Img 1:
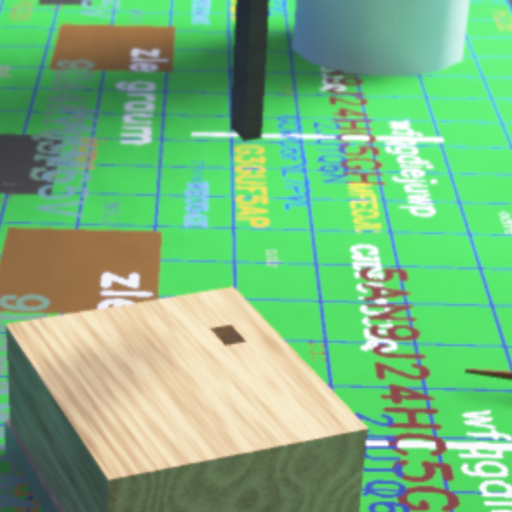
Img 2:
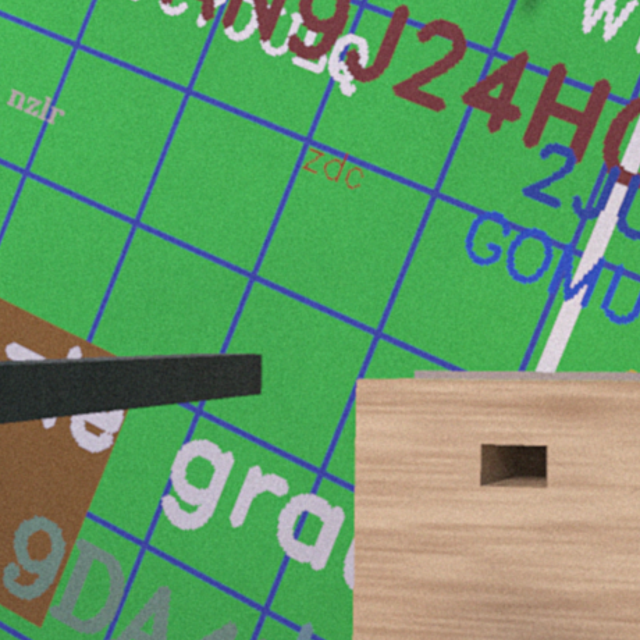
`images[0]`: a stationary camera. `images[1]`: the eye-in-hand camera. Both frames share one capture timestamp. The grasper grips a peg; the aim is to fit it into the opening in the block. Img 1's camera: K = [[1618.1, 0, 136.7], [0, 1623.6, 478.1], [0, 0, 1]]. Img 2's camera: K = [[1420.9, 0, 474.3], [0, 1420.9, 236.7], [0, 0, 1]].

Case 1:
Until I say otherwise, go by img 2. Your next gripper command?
Swing the peg's back end 3° away from the camera, pivoting on its tip. Move the peg 14 mm down in the image and 19 mm towards the camera. Then push it straight in.
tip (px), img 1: [246, 132]
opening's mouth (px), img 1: [228, 335]
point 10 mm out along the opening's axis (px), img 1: [230, 294]
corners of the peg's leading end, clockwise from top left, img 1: [230, 127], [247, 124], [261, 138], [244, 141]
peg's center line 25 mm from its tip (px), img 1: [251, 23]
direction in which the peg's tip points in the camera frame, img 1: [-0.01, 0.80, 0.60]
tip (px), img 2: [228, 373]
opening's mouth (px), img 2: [513, 465]
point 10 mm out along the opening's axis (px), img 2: [490, 471]
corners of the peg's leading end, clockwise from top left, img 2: [194, 353], [262, 353], [261, 394], [194, 393]
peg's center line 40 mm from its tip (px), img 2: [19, 389]
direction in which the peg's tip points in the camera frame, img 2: [0.24, 0.06, 0.97]
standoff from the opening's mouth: 38 mm
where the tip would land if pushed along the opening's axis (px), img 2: [363, 373]
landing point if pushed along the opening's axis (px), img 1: [238, 288]
